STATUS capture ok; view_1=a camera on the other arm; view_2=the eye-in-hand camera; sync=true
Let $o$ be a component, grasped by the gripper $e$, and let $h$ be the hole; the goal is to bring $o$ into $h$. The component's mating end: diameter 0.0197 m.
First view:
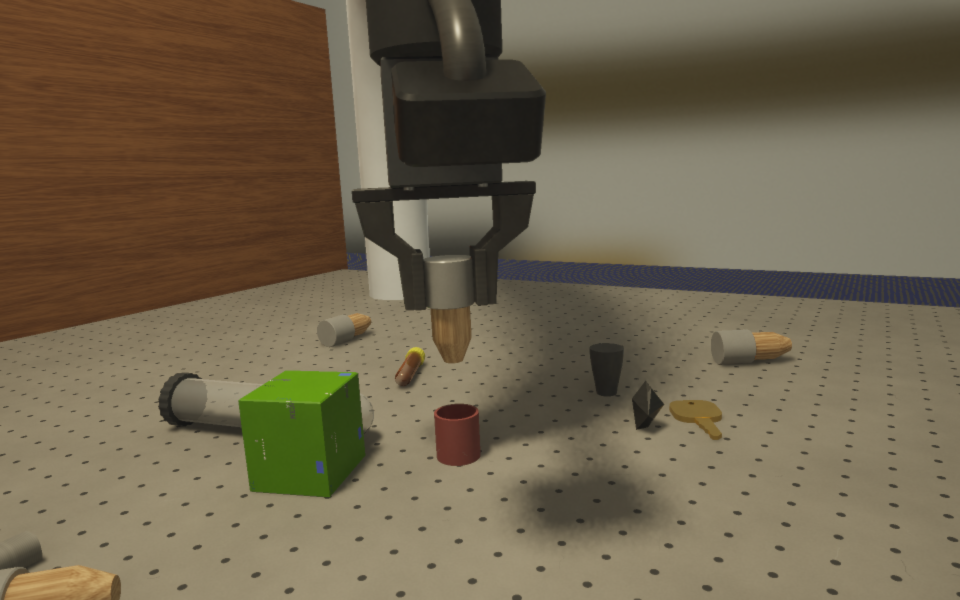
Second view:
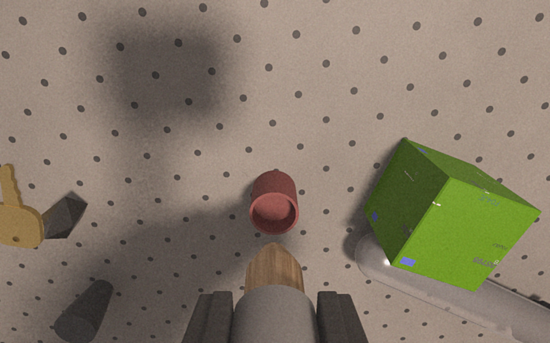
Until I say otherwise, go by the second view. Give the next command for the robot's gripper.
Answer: It's lined up and straight, so push it straight in.
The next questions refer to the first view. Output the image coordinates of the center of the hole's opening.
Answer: [456, 411]
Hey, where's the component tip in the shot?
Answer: [453, 360]
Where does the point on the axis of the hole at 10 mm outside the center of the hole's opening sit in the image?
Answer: [455, 393]
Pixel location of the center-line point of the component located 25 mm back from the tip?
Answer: [450, 312]
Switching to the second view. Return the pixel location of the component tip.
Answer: [273, 252]
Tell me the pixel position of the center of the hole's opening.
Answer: [274, 214]
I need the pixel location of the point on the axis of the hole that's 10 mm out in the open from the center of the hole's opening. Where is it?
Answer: [274, 226]
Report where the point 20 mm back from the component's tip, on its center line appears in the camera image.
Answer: [274, 291]
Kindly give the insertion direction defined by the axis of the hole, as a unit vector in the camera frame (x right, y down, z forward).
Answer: [0.00, -0.41, 0.91]
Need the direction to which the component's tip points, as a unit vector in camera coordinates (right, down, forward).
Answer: [-0.01, -0.41, 0.91]
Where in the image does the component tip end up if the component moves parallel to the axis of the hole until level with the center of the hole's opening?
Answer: [274, 214]
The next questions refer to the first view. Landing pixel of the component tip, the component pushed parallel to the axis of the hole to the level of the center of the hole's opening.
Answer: [456, 411]
